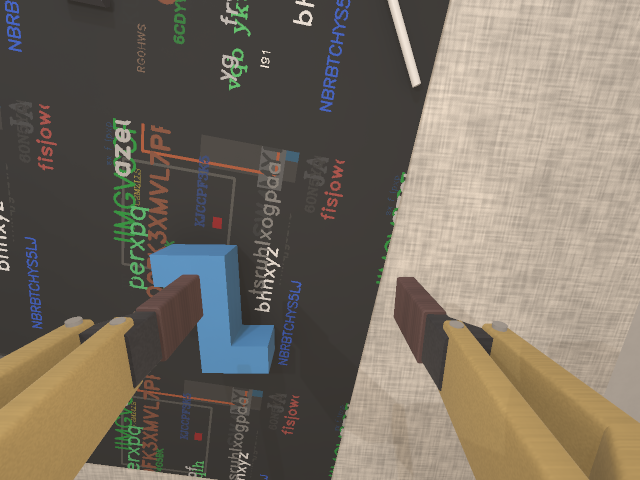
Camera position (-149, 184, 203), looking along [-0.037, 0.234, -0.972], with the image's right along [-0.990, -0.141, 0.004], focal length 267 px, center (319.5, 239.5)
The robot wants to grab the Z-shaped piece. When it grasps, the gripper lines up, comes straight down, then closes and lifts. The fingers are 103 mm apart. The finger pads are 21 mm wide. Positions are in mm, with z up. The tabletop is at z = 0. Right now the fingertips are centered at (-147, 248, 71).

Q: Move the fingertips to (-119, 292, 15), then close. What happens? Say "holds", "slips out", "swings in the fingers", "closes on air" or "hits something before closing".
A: holds

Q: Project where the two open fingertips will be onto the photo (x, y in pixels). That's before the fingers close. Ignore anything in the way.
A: (194, 310) and (327, 311)
